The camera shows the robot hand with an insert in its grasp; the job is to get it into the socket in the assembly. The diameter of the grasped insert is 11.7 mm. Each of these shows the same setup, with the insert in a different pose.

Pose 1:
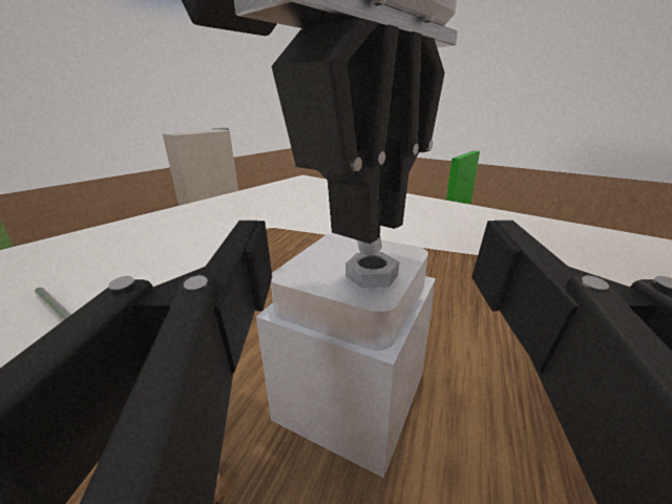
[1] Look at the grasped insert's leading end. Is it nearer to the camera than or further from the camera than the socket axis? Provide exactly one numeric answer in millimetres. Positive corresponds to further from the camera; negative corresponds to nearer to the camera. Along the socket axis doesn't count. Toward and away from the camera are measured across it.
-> -1.0
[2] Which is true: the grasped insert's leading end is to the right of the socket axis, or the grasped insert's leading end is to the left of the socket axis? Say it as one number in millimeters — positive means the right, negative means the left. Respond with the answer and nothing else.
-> -1.4
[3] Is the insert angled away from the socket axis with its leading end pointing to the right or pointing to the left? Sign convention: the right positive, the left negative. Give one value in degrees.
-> +10
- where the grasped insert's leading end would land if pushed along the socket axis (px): (369, 262)

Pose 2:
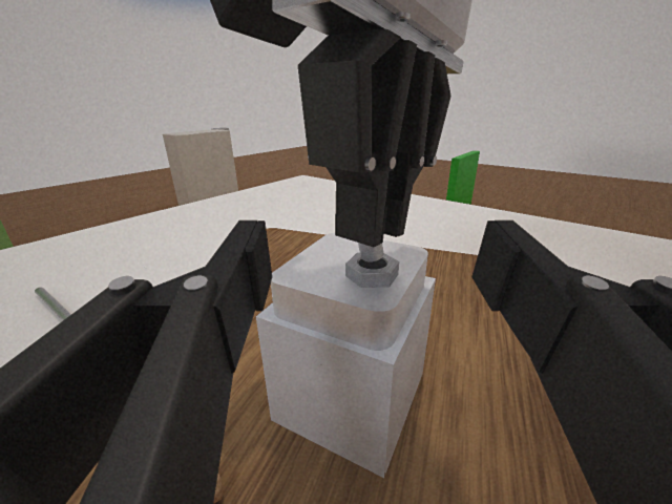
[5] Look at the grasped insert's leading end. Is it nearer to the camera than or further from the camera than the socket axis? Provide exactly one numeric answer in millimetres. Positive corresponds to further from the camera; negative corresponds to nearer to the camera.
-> -0.7
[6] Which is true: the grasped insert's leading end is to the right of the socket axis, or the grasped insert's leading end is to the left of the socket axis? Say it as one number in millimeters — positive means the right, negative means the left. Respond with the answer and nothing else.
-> -0.3
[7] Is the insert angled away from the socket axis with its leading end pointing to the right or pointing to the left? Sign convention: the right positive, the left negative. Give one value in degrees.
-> +10
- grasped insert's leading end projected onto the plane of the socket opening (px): (371, 262)

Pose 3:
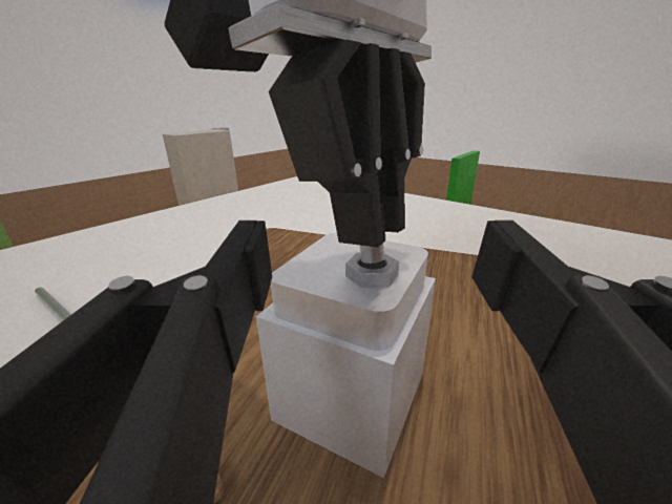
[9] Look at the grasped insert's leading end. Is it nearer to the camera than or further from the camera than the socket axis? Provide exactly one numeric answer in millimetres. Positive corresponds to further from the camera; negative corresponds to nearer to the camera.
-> -2.6
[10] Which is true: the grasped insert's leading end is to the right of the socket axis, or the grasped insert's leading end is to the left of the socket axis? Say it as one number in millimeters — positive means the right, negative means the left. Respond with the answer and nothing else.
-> +0.1
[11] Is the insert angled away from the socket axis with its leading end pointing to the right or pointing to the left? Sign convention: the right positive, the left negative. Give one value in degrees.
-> +7
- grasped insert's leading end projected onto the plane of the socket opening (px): (372, 264)

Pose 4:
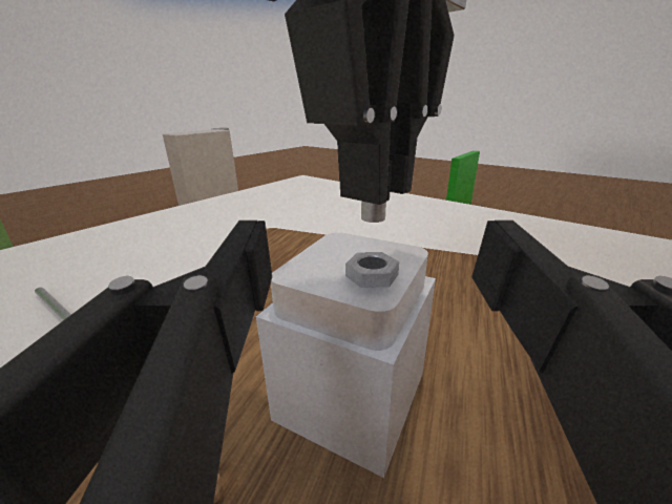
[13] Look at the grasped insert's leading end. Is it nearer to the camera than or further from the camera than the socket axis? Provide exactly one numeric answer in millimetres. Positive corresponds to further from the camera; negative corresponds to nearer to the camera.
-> +1.6
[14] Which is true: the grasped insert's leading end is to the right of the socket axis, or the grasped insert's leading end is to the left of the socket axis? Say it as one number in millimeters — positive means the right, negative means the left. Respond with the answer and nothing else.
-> -0.4
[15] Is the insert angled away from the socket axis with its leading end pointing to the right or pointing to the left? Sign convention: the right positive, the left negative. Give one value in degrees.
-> 0
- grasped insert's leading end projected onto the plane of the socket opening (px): (371, 260)

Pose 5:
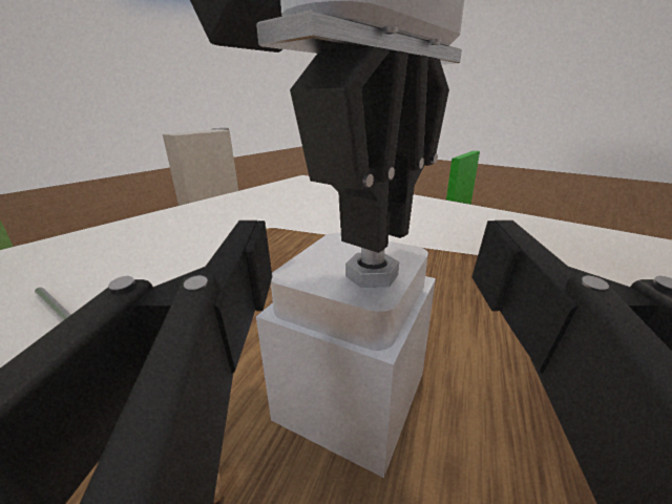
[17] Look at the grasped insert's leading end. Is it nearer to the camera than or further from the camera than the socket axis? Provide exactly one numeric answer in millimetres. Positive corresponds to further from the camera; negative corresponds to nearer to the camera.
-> 0.0
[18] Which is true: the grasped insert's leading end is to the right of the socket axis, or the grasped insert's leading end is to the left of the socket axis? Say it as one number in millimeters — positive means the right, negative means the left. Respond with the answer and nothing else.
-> 0.0
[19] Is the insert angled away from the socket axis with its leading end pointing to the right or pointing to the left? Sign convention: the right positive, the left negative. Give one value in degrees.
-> 0
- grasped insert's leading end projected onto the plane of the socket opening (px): (372, 261)

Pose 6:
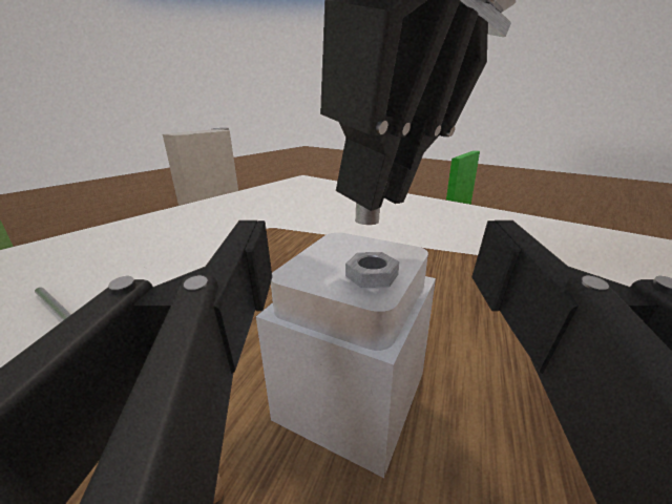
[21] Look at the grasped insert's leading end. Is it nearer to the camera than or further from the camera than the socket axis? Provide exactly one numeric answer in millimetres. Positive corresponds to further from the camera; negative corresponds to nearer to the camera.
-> +2.0
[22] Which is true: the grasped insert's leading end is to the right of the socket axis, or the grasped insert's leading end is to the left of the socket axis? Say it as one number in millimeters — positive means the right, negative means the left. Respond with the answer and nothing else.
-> -3.4
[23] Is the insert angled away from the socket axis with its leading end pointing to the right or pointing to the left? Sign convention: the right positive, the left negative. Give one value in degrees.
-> -2
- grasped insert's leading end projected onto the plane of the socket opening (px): (365, 259)

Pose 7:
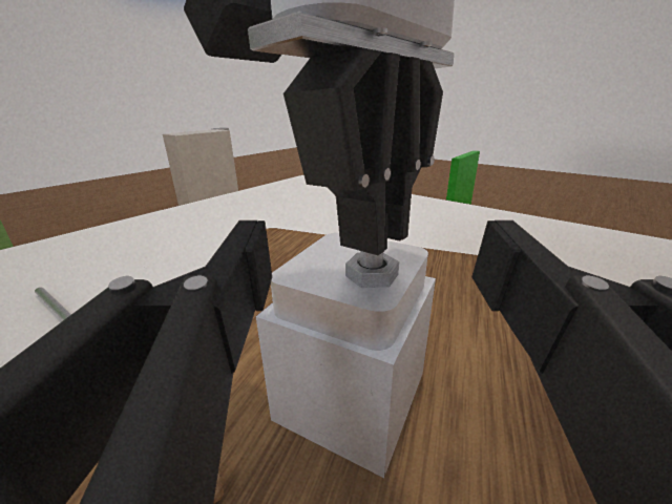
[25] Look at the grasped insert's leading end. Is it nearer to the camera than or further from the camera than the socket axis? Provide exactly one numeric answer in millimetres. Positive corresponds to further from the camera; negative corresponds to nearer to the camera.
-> -1.5
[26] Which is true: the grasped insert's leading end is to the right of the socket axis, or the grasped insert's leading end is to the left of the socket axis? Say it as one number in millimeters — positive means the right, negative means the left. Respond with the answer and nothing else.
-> -0.7
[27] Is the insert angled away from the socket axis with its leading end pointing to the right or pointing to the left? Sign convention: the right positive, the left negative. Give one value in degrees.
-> -2
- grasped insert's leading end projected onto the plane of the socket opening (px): (371, 263)

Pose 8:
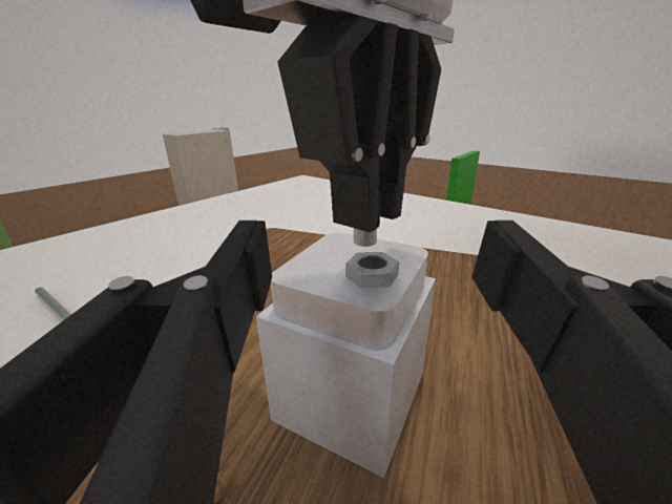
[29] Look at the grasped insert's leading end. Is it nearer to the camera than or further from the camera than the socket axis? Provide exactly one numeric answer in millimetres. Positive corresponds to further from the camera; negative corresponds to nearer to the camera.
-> +2.3
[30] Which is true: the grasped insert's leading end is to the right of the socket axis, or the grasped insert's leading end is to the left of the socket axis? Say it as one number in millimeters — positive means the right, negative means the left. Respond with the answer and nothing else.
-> -4.1
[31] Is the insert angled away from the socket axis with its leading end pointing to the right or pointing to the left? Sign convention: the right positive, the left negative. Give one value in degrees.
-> 0
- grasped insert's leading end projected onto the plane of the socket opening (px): (364, 259)
